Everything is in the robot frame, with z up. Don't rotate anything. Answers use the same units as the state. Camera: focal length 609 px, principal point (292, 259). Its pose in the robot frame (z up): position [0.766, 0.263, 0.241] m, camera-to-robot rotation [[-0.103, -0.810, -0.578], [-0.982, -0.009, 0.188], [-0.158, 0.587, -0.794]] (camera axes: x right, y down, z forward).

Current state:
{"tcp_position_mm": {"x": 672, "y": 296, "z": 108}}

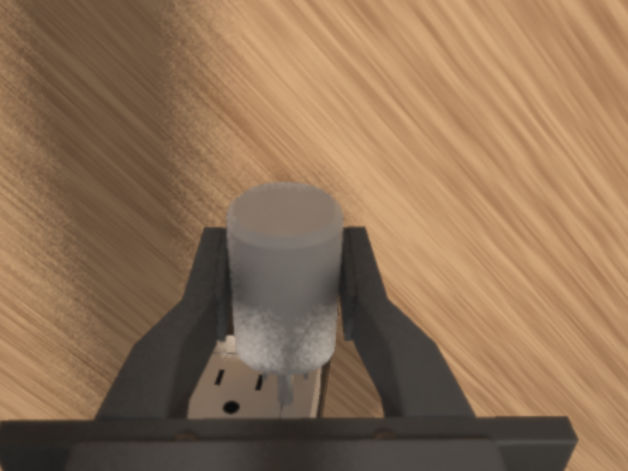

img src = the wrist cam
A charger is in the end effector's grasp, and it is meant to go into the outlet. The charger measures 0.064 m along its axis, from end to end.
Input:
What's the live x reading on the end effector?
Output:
672 mm

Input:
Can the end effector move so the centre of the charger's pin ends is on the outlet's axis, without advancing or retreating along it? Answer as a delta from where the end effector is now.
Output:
{"x": 2, "y": 14, "z": 5}
